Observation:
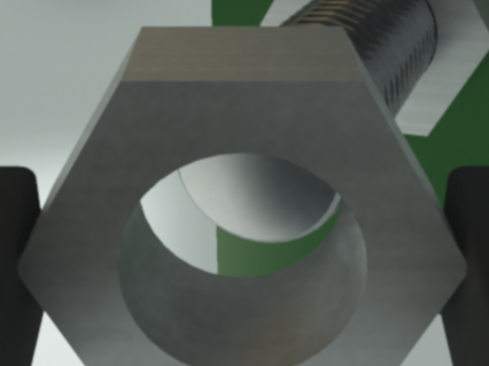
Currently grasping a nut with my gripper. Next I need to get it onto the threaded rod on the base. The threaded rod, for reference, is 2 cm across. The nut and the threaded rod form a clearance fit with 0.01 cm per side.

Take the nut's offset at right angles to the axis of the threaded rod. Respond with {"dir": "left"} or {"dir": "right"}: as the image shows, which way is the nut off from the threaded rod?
{"dir": "right"}

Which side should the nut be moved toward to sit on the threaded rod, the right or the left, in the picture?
left

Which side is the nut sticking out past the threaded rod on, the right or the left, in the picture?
right

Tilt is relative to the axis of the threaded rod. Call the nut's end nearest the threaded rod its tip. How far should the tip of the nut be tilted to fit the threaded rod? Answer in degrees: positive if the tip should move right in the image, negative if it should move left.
+20°
